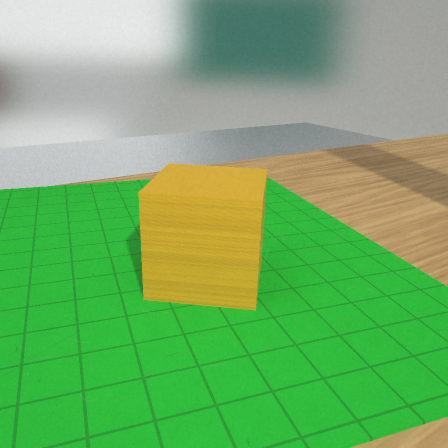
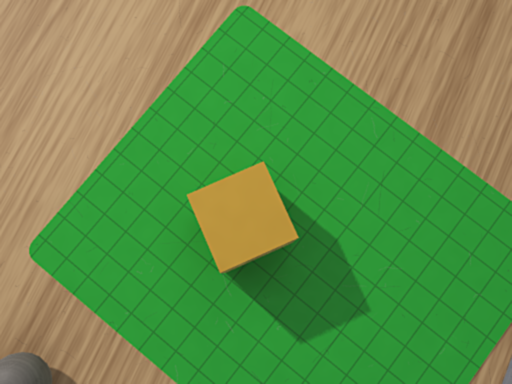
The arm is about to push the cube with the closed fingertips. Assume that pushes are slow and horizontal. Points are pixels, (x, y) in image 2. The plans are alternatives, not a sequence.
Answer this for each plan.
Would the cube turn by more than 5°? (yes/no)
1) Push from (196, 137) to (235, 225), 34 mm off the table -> yes
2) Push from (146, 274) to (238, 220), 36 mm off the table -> no
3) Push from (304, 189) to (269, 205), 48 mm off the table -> no
